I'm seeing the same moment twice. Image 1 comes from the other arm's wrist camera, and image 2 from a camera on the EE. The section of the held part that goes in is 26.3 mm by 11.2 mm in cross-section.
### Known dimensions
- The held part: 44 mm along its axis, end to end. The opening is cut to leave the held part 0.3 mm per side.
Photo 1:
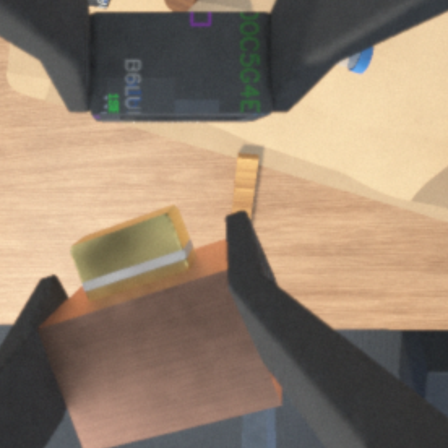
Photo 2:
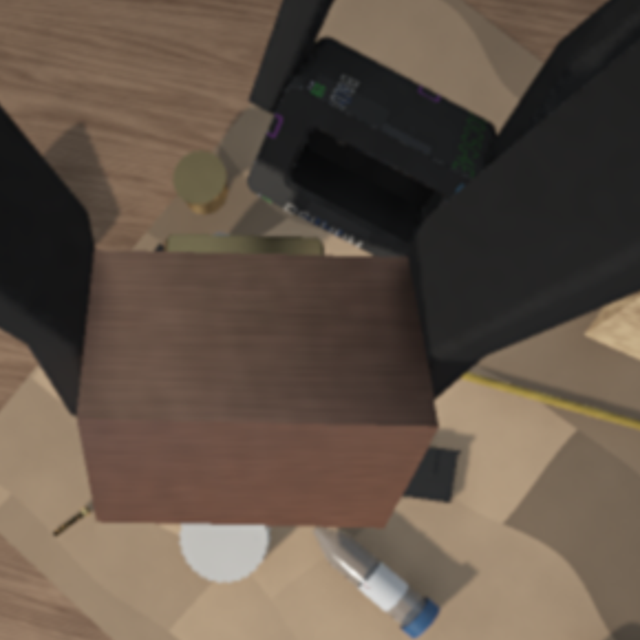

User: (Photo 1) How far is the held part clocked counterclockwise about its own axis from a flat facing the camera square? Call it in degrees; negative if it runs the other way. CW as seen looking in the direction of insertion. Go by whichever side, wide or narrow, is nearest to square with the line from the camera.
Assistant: 19
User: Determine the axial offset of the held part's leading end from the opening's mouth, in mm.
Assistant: 25.1
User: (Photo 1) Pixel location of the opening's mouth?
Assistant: [182, 118]
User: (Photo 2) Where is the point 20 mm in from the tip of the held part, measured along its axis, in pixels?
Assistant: [244, 350]
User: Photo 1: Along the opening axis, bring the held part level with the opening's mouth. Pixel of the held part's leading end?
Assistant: [123, 120]
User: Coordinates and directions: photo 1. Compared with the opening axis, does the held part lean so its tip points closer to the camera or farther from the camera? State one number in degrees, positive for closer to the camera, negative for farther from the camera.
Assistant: 2
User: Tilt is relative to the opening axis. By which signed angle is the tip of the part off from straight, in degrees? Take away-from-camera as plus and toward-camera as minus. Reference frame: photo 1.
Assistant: -2°
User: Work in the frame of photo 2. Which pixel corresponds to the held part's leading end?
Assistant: [241, 259]
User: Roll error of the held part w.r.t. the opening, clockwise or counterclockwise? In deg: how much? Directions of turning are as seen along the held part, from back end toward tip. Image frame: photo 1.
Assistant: 15° counterclockwise
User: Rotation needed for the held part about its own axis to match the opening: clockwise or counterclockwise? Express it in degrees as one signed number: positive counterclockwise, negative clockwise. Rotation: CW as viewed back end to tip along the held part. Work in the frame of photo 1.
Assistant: -15
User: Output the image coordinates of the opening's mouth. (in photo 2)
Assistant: [362, 190]
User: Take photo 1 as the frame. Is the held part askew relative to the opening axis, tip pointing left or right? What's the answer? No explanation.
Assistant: left
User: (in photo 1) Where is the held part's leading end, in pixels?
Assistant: [122, 225]
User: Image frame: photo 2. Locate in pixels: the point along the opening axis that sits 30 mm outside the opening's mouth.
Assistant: [322, 286]
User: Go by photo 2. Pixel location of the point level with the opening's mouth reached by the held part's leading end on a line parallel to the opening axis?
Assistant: [282, 183]
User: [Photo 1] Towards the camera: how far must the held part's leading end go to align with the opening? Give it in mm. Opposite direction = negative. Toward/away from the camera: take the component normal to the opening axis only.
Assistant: 6.1
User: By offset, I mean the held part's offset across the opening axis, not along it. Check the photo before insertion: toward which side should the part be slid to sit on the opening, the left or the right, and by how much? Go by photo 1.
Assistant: The right, 14.0 mm
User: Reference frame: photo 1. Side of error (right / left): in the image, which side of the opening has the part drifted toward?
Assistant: Left
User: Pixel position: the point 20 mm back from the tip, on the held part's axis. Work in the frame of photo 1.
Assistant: [153, 303]
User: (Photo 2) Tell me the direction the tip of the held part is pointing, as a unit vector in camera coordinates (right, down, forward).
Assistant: [0.01, -0.86, 0.51]
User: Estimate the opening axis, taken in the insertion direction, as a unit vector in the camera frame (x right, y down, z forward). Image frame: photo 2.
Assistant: [0.35, -0.73, 0.59]
